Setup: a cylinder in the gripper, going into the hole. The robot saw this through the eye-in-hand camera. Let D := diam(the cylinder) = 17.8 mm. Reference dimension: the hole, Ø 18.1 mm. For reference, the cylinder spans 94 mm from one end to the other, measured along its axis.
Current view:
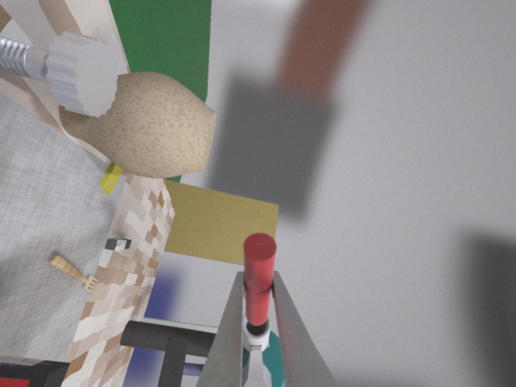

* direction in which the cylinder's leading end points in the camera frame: [-0.02, 0.74, 0.67]
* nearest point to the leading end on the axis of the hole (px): [256, 315]
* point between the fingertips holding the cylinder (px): [257, 275]
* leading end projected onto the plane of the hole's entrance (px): [256, 320]
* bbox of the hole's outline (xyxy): [245, 311, 267, 334]
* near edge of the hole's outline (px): [255, 335]
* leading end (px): [256, 313]
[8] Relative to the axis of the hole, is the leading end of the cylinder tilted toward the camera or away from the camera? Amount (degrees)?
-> 0°
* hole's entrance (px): [256, 322]
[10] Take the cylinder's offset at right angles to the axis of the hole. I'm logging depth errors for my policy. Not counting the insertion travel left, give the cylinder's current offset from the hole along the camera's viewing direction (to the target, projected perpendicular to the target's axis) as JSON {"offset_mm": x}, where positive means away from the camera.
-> {"offset_mm": 2}
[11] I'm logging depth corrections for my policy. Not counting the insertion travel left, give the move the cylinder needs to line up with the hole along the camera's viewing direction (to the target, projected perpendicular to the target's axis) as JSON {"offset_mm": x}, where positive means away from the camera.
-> {"offset_mm": -2}
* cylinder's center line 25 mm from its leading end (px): [257, 300]
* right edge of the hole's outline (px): [267, 323]
